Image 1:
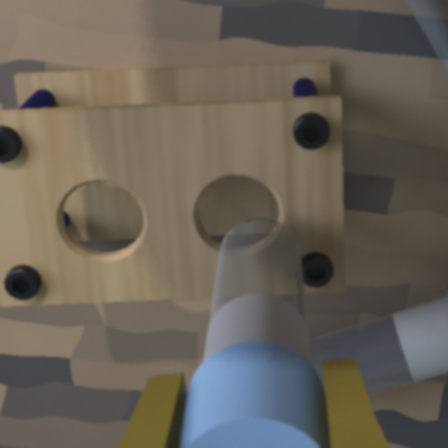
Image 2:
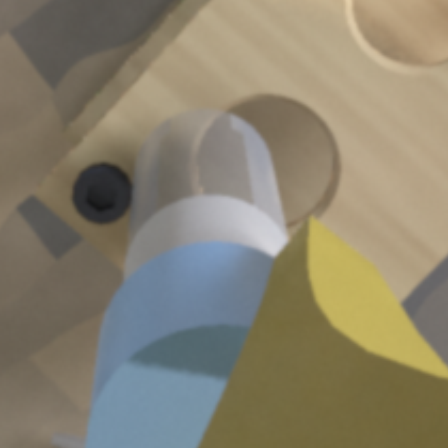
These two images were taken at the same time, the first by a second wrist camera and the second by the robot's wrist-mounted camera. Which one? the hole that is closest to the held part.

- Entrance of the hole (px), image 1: (238, 215)
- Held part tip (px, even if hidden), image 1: (260, 253)
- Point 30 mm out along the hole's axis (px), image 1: (230, 311)
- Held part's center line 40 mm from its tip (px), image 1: (256, 399)
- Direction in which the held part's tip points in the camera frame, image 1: [-0.01, -0.21, 0.98]
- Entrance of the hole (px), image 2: (265, 167)
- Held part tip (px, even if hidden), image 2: (203, 172)
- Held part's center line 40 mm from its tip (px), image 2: (213, 345)
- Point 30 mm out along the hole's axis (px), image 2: (272, 269)
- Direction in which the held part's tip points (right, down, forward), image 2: [-0.04, -0.19, 0.98]
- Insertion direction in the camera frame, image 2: [0.00, -0.16, 0.99]
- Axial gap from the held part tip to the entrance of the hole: 4.4 mm
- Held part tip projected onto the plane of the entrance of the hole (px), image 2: (204, 160)
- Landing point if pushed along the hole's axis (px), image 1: (260, 241)
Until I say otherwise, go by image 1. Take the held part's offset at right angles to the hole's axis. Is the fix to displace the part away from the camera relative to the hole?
No
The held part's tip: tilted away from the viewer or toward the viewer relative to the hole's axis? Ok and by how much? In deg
Away, 3°
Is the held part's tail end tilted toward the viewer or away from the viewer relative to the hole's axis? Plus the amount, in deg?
Toward, 3°
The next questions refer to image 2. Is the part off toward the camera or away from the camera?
toward the camera
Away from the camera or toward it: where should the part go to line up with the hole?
Away from it
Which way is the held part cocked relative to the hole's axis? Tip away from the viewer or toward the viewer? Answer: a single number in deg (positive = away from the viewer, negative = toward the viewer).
-2
